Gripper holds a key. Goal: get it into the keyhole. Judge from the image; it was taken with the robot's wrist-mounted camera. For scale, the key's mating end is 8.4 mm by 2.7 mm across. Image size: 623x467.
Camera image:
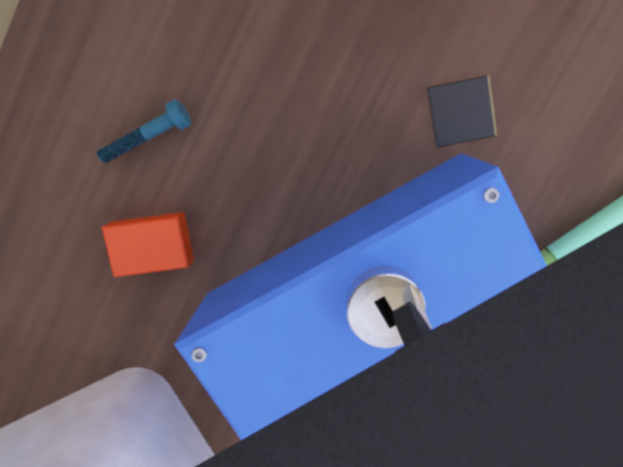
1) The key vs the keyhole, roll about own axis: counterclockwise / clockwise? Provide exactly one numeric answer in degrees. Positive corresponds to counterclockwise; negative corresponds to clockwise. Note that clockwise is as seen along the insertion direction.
3
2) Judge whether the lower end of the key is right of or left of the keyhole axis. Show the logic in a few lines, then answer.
Tip at (411, 295), keyhole at (386, 312)
Gap along the axis ≈ 1.4 mm
Pushed straight in, it lands at (411, 293)
Its miss has a component of 28.9 px right
Scale that way ≈ 3.75 px/mm
Offset = 28.9 / 3.75 = 7.7 mm
So: right
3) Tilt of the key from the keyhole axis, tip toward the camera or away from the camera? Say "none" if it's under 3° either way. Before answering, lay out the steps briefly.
Tip at (411, 295)
20 mm back along its center line: (421, 325)
If it were straight, that would be at (425, 327)
The difference has a component of 3.3 px toward the camera
At about 4.1 px/mm, that's 3.3 / 4.1 = 0.8 mm
Its rear end leans asin(0.8 / 20) = 2° that way, so its tip points away from the camera
So: none
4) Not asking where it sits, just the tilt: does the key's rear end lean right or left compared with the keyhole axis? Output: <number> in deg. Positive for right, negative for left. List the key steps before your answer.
Tip at (411, 295)
20 mm back along its center line: (421, 325)
If it were straight, that would be at (425, 327)
The difference has a component of 3.6 px left
At about 4.45 px/mm, that's 3.6 / 4.45 = 0.8 mm
Its rear end leans asin(0.8 / 20) = 2° that way, so its tip points right
So: -2
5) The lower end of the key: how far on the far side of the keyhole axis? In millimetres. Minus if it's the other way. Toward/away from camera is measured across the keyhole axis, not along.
-2.8
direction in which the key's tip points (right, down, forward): [0.00, -0.18, 0.98]
